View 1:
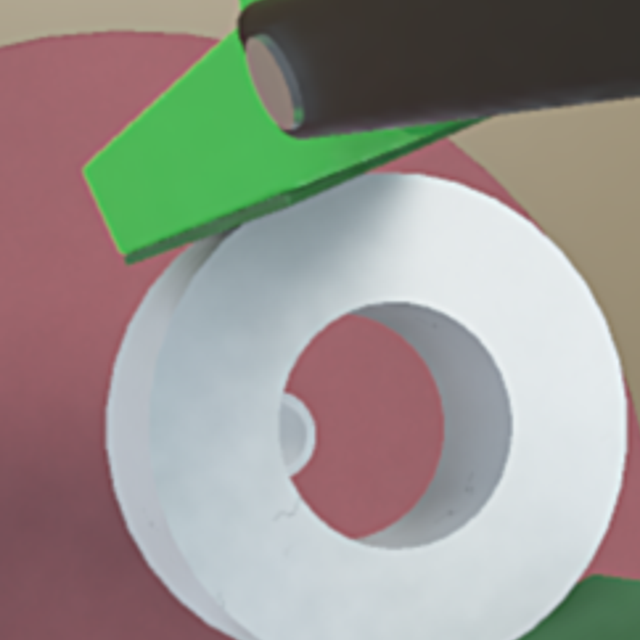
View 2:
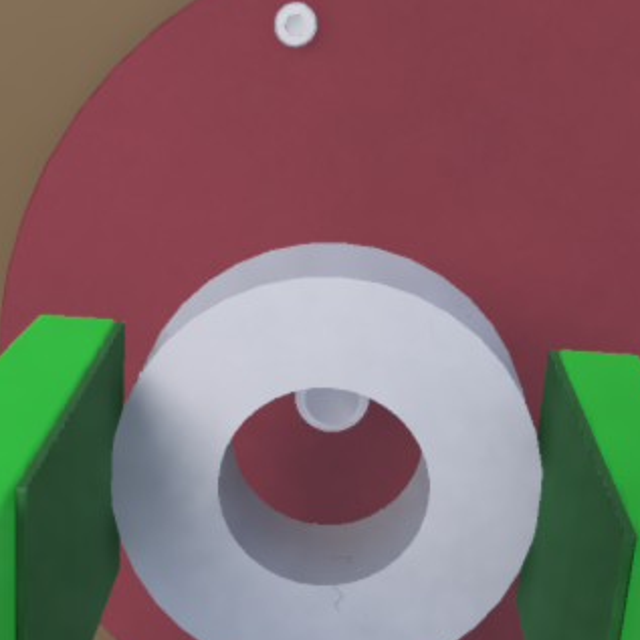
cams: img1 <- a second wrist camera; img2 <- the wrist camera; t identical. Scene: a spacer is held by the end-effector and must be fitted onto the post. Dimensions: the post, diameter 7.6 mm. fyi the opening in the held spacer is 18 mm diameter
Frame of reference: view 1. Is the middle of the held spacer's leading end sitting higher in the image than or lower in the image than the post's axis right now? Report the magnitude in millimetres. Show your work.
Leading end at (337, 427), post at (275, 435)
Gap along the axis ≈ 14.7 mm
Pushed straight on, it lands at (285, 428)
Its miss has a component of 6.8 px toward the top of the picture
Scale that way ≈ 11.75 px/mm
Offset = 6.8 / 11.75 = 0.6 mm
Final answer: higher, 0.6 mm
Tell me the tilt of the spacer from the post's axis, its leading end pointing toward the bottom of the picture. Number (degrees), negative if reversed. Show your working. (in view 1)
Leading end at (337, 427)
10 mm back along its center line: (379, 425)
If it were straight, that would be at (378, 426)
The difference has a component of 0.2 px toward the top of the picture
At about 13.46 px/mm, that's 0.2 / 13.46 = 0.0 mm
Its tail end leans asin(0.0 / 10) = 0° that way
Final answer: 0
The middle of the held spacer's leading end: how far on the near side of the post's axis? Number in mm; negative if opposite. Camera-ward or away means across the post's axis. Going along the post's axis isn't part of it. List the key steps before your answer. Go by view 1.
View 1: leading end at (337, 427), post at (275, 435)
View 2: leading end at (327, 436), post at (331, 399)
Let g be the gap along the axis, d the offset away from view 1's camera, and s the offset downward in view 1
s ≈ -0.6 mm
In view 1 it looks 4.8 mm out along the axis: 0.28 g + 0.96 d + 0.01 s = 4.8
In view 2 it looks 3.5 mm out along the axis: 0.3 g - 0.87 d + 0.39 s = 3.5
Solving: g = 14.6 mm, d = 0.7 mm
Final answer: -0.7
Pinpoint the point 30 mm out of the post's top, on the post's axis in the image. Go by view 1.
(392, 433)
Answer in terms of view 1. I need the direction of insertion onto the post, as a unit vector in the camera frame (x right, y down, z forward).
[-0.37, 0.02, 0.93]
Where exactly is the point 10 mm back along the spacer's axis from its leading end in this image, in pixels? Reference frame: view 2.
(324, 472)
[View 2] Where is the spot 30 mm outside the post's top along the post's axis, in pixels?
(324, 505)
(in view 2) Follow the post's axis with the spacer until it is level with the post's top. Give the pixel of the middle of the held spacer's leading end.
(330, 390)
